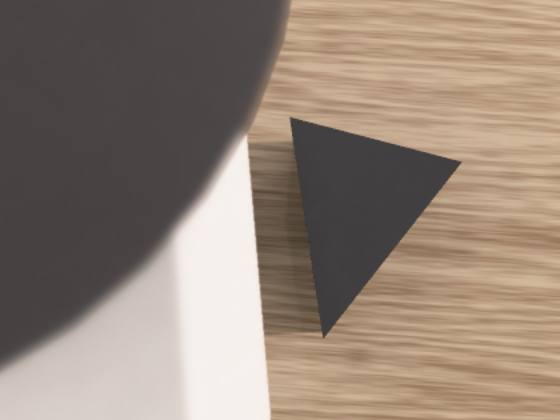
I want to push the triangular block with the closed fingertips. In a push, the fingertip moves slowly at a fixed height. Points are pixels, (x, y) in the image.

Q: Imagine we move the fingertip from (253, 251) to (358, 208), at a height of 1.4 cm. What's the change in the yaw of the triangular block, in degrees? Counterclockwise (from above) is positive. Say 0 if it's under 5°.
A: 0
